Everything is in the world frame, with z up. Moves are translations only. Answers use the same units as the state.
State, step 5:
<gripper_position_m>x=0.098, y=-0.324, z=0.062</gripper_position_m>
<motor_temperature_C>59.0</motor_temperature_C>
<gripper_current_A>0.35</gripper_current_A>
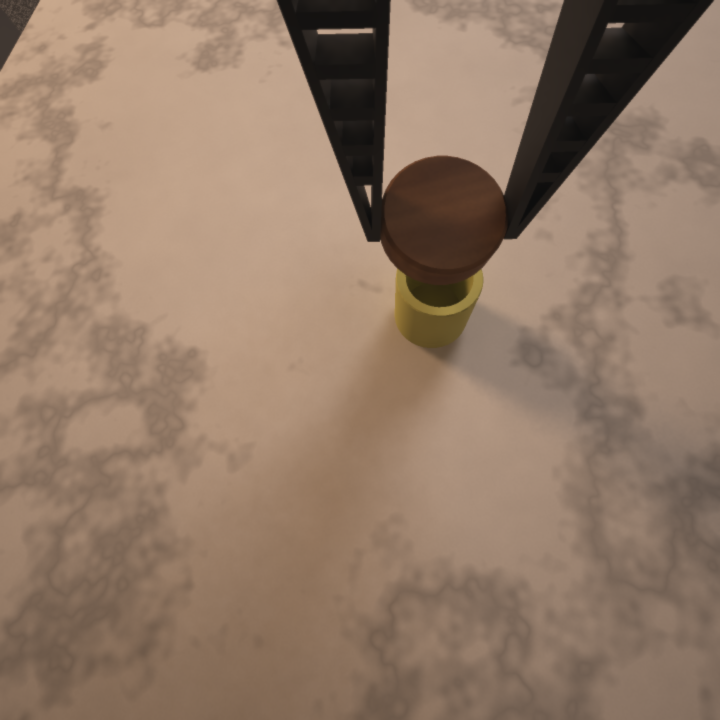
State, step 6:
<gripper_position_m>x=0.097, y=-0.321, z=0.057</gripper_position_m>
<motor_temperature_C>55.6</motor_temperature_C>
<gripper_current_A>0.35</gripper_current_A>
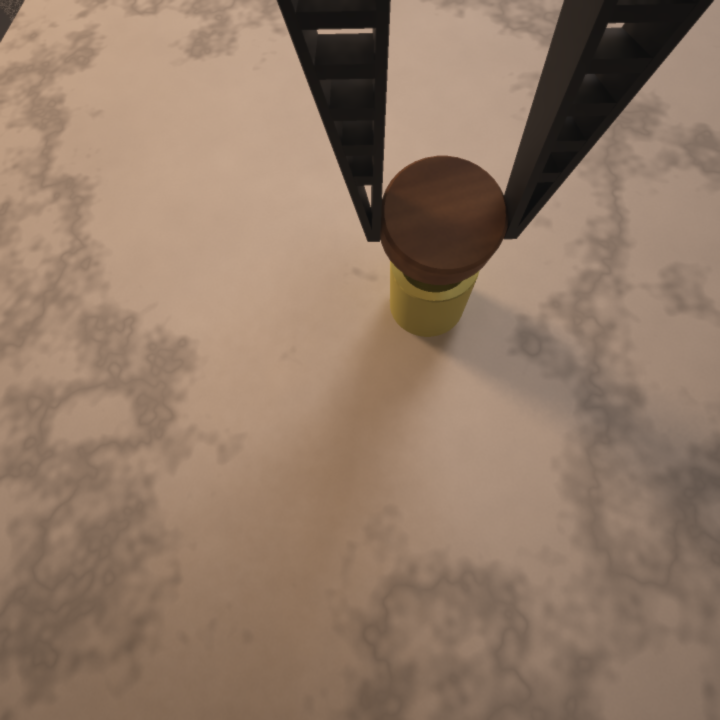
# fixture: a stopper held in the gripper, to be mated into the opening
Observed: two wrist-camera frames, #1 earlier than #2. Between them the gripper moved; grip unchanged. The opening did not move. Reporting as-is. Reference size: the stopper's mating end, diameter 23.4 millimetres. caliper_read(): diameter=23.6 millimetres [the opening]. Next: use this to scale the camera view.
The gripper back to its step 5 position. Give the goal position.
x=0.098, y=-0.324, z=0.062

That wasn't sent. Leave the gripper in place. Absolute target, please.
x=0.097, y=-0.321, z=0.057
